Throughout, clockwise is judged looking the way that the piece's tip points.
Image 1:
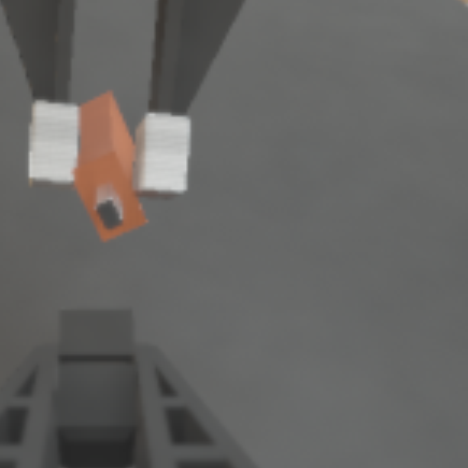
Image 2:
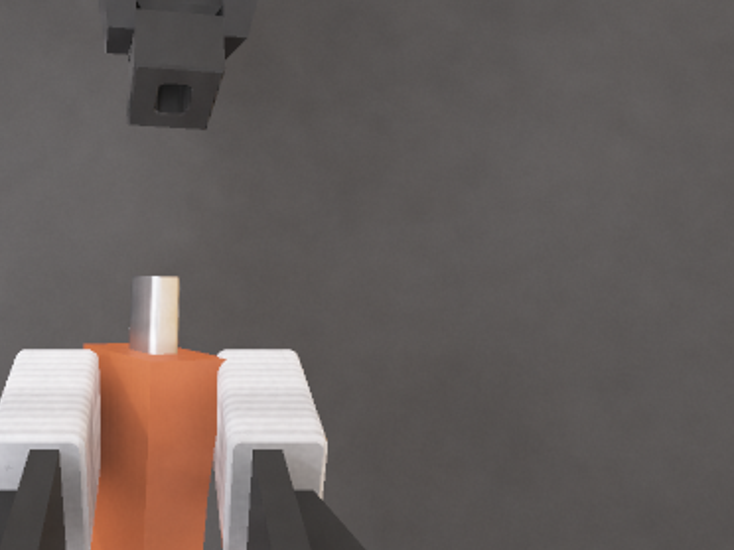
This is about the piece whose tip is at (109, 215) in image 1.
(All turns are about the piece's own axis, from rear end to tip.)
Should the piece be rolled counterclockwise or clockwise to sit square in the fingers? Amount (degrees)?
31° counterclockwise

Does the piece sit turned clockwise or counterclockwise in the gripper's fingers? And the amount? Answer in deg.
31° clockwise
